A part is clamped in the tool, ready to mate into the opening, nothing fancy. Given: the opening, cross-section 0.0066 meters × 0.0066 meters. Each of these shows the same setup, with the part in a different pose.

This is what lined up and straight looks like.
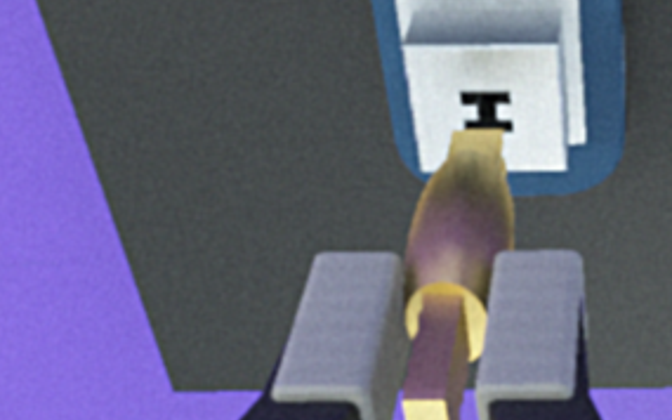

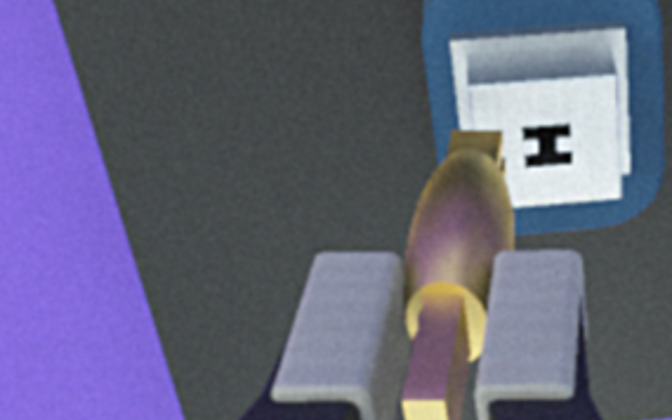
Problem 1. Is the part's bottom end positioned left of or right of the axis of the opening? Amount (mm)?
9 mm left
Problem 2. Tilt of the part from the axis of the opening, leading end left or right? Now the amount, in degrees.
7° right
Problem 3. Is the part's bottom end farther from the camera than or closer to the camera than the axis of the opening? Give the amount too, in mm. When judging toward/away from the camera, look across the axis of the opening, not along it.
6 mm closer
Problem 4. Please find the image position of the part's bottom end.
(480, 149)

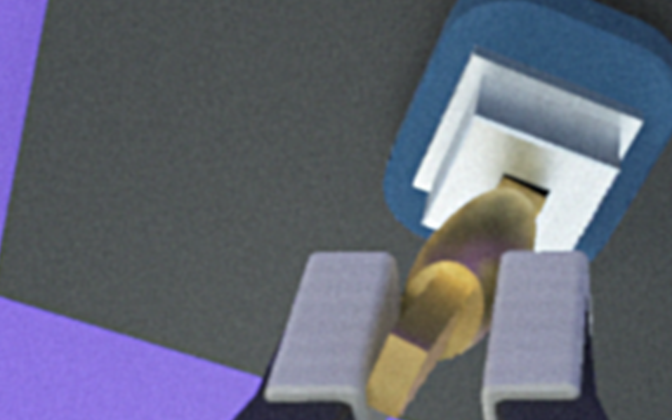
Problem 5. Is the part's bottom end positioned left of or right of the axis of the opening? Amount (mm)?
0 mm
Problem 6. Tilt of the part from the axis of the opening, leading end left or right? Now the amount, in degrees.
11° right
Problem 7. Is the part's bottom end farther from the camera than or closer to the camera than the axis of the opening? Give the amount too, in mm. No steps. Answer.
0 mm
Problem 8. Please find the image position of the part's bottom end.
(516, 208)

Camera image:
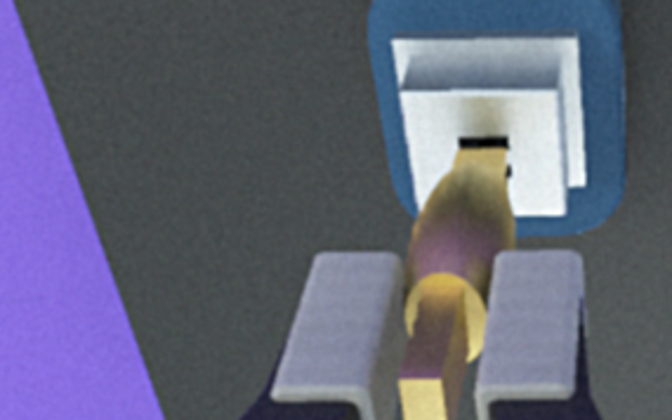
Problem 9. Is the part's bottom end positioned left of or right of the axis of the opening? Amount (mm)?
0 mm
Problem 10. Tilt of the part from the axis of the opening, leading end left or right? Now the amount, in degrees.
2° right
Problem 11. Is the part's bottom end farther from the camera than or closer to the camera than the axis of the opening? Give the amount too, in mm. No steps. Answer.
0 mm
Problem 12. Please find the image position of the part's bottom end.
(483, 169)

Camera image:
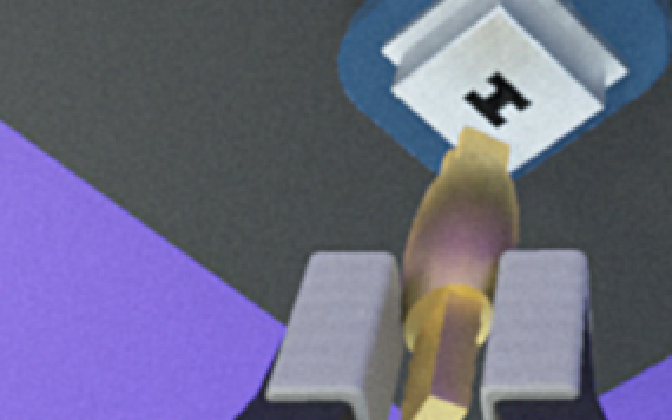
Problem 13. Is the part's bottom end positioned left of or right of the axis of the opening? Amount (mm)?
1 mm left
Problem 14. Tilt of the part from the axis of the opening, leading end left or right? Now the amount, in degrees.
1° left
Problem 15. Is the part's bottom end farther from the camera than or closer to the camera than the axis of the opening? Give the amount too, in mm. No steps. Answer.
2 mm farther
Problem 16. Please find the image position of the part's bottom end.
(477, 151)

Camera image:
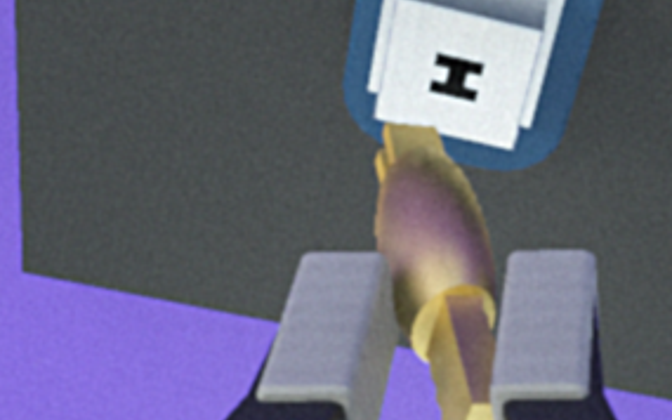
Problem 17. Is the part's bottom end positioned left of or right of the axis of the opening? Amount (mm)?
4 mm left
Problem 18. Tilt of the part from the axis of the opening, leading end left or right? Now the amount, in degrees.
18° left
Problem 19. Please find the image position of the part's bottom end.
(405, 142)

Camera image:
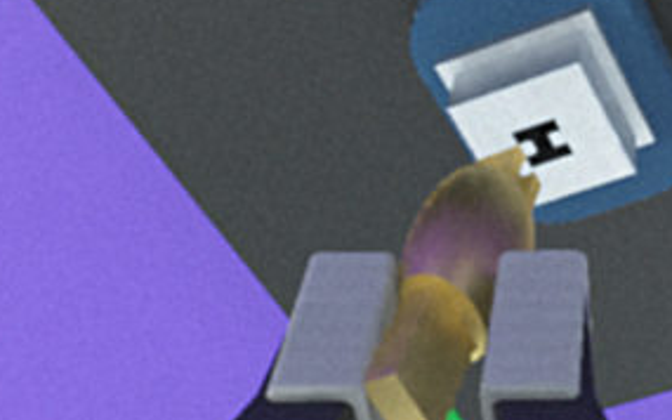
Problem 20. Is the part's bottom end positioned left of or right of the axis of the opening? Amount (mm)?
4 mm left
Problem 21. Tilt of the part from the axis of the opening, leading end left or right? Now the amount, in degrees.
9° right
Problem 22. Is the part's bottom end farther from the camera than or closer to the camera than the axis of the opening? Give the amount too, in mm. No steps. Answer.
6 mm closer
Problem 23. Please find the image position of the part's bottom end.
(510, 171)
